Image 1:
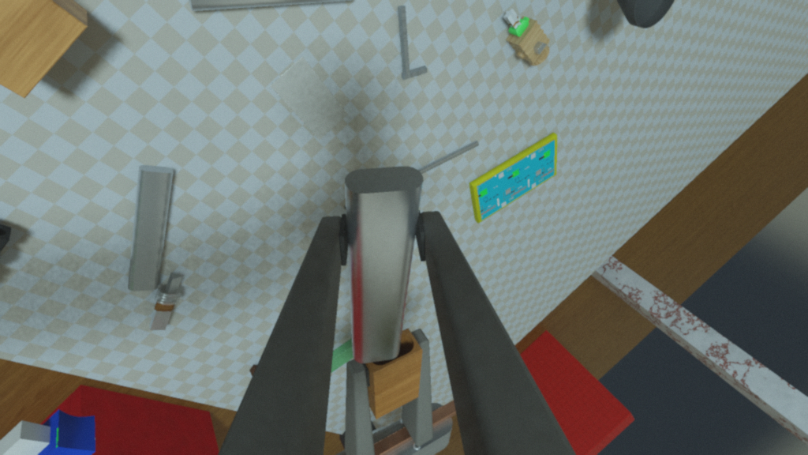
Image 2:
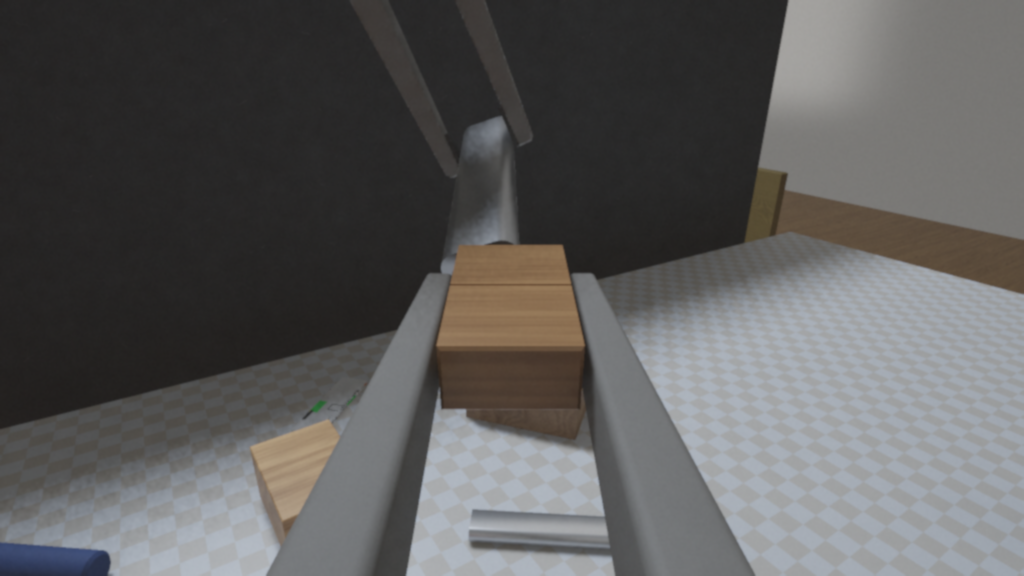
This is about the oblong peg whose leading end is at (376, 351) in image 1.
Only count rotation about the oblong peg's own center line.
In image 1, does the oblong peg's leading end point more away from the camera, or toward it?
away
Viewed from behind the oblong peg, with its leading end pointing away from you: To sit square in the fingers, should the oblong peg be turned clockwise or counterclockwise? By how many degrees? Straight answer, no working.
clockwise, 6°
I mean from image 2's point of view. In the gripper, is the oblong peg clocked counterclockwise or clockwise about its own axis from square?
clockwise
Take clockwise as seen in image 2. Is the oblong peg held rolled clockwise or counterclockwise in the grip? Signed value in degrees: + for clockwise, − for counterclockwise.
6
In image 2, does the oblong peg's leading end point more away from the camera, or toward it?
toward
